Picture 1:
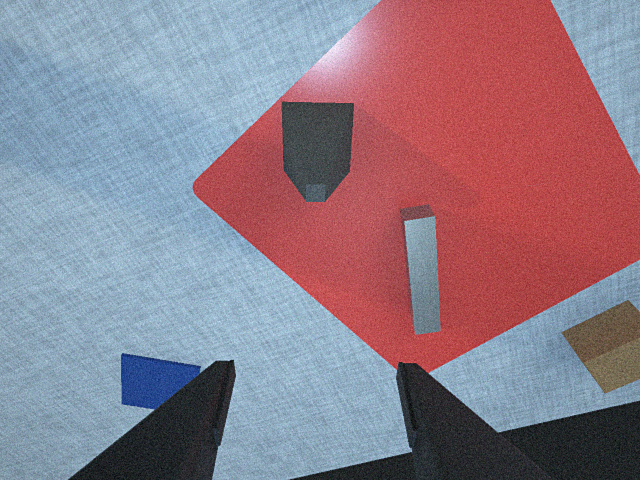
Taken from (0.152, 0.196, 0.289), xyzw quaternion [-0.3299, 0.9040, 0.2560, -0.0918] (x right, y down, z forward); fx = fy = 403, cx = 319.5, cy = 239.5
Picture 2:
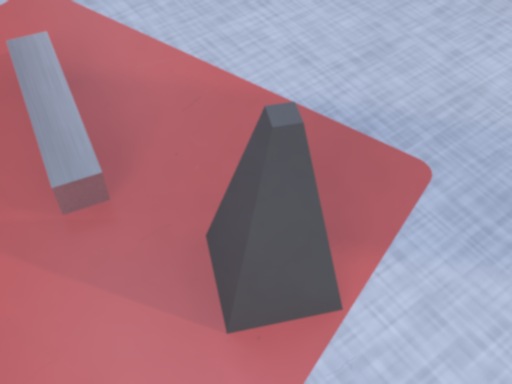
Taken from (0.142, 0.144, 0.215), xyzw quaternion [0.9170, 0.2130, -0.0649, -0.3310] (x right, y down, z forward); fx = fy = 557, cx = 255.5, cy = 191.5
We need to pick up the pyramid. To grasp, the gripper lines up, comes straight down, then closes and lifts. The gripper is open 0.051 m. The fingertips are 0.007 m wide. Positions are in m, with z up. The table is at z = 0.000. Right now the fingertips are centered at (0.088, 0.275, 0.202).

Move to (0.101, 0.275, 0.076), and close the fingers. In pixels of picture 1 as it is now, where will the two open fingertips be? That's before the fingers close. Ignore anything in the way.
(255, 183) and (345, 184)

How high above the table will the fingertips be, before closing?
0.076 m

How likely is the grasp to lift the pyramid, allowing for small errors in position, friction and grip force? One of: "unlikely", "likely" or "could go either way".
likely

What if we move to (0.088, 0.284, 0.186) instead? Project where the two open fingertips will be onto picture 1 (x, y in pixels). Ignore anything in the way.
(229, 344) and (371, 346)

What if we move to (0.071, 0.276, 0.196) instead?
(279, 376) and (427, 378)

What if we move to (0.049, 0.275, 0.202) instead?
(330, 417) and (476, 419)

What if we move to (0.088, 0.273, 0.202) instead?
(237, 365) and (399, 367)
